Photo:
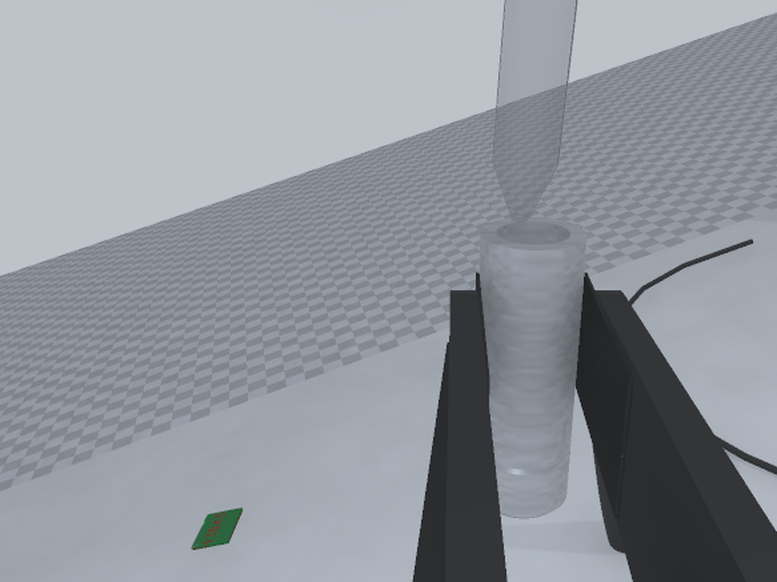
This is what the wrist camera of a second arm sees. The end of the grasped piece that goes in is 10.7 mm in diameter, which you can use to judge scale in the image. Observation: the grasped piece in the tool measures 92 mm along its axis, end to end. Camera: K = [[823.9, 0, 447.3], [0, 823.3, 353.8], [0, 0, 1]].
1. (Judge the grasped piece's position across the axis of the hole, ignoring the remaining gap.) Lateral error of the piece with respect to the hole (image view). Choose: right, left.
Left
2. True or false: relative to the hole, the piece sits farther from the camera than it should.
False
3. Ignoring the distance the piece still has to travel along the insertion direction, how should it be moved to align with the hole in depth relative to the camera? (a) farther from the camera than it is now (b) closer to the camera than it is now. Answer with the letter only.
a
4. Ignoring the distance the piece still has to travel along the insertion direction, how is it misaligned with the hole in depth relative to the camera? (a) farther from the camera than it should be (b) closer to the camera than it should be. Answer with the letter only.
b
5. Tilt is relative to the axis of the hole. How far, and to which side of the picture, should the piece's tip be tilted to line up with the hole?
3° to the right
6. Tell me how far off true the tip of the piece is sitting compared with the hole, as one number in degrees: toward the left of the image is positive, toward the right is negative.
3°
